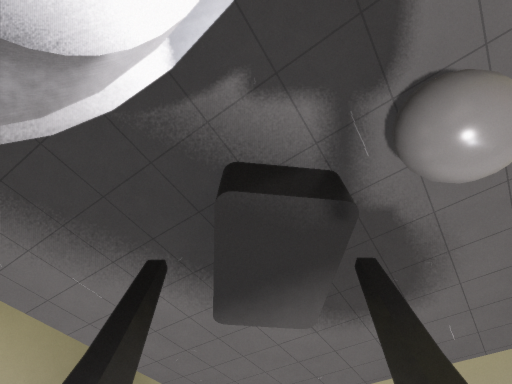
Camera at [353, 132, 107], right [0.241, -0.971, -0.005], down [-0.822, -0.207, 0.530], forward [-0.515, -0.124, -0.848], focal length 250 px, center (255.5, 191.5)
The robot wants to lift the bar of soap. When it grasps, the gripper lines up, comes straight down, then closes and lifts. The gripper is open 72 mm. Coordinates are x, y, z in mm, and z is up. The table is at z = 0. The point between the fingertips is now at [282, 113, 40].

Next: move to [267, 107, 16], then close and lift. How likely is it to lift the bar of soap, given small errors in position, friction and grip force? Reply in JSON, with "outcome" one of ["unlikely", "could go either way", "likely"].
{"outcome": "could go either way"}

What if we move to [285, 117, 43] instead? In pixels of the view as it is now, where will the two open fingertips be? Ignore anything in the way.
[152, 261] and [350, 259]

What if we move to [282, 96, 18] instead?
[218, 233] and [374, 231]

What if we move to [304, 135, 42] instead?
[98, 211] and [323, 208]

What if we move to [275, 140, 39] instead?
[94, 261] and [279, 260]

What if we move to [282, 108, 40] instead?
[178, 265] and [367, 263]

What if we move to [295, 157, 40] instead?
[34, 216] and [248, 214]
